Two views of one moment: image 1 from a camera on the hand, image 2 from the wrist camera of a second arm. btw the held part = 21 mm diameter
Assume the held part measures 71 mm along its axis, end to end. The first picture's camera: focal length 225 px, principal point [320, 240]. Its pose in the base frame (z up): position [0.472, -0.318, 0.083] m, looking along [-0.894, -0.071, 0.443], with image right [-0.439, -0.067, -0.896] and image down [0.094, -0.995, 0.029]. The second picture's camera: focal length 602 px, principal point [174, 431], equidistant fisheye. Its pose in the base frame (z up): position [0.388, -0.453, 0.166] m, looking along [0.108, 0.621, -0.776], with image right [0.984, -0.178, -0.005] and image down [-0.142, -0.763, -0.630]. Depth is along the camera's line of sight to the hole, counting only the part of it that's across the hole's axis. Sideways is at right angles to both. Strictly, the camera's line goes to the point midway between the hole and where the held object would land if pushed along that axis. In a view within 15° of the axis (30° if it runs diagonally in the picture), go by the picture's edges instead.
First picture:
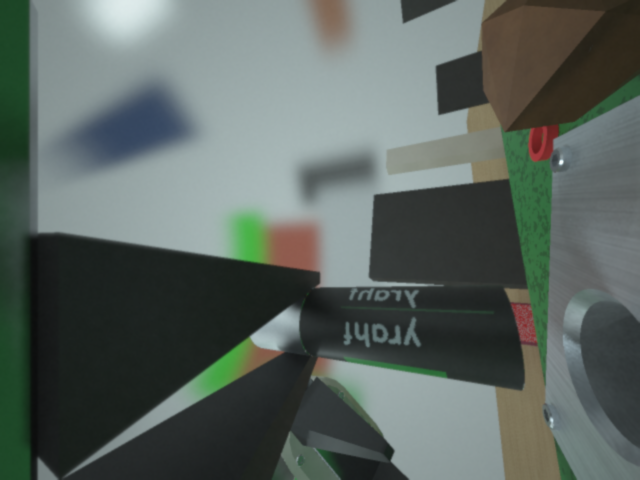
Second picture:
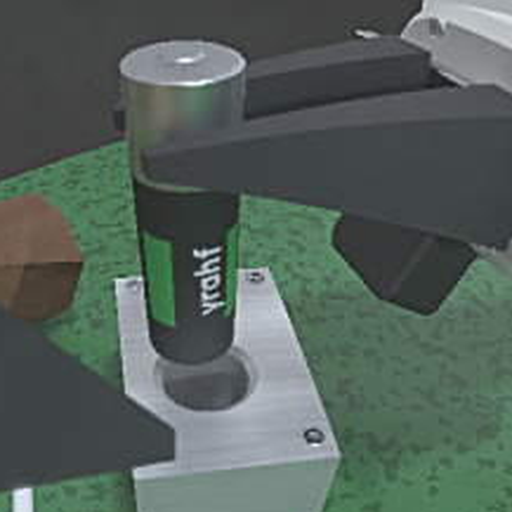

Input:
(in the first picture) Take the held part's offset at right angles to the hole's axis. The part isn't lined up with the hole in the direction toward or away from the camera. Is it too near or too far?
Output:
Too far
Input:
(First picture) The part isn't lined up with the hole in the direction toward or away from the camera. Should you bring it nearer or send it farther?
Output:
Nearer
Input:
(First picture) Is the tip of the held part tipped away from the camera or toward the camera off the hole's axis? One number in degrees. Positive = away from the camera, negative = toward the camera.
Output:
-5
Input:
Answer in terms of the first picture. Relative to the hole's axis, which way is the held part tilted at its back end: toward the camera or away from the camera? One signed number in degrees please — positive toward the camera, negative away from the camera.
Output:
-5
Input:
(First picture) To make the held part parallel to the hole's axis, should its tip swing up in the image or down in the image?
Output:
down
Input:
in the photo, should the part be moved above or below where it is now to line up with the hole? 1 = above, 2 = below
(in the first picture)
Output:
2
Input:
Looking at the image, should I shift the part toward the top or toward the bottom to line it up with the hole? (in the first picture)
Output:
Shift it toward the bottom of the image.
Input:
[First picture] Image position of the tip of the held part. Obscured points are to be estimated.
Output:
[510, 334]
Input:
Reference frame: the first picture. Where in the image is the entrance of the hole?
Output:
[602, 365]
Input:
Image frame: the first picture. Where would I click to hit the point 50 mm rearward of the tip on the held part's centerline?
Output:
[314, 320]
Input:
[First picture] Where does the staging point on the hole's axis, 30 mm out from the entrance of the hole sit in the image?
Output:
[420, 338]
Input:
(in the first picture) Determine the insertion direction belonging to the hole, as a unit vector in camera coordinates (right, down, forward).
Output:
[0.90, -0.03, -0.44]
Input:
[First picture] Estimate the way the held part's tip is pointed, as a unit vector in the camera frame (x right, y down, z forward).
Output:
[0.86, -0.12, -0.50]
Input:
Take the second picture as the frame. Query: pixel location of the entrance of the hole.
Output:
[205, 373]
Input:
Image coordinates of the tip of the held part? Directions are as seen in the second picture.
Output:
[191, 333]
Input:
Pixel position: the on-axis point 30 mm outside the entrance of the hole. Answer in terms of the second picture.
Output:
[209, 279]
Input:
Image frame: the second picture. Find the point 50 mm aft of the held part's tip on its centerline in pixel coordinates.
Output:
[185, 156]
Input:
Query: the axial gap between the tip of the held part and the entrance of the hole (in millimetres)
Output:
12 mm
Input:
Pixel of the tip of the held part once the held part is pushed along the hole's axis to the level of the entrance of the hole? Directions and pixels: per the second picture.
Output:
[190, 368]
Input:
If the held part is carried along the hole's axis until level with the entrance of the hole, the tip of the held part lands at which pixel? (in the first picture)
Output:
[590, 343]
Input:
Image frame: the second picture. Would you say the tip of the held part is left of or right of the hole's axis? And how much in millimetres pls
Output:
left, 4 mm
